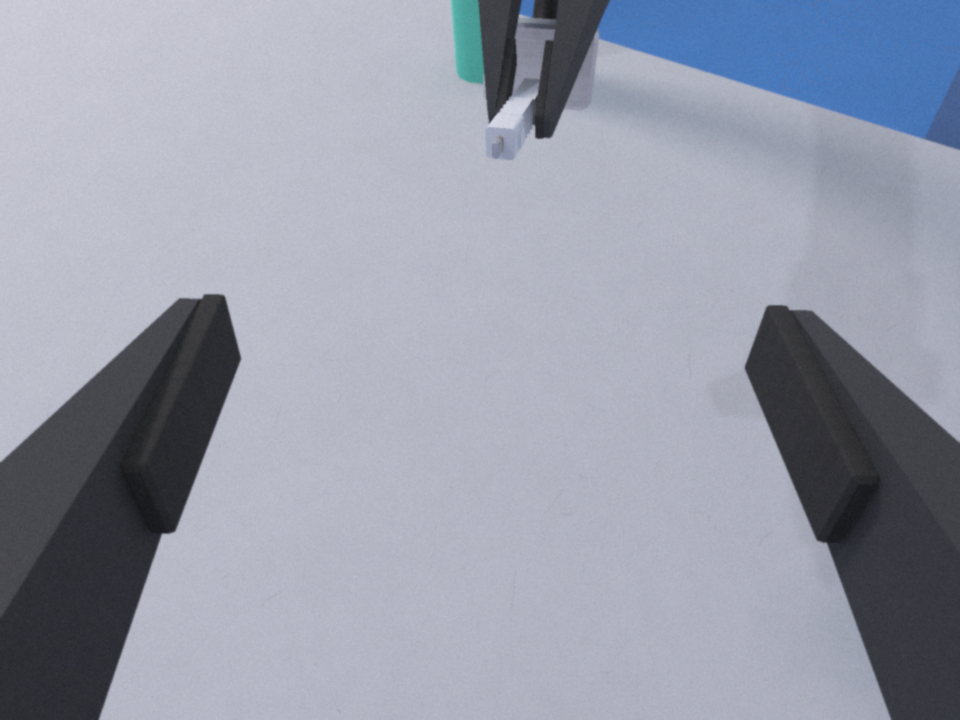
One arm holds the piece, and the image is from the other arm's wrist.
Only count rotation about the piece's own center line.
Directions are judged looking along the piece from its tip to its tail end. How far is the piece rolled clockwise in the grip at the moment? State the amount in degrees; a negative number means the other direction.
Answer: -2
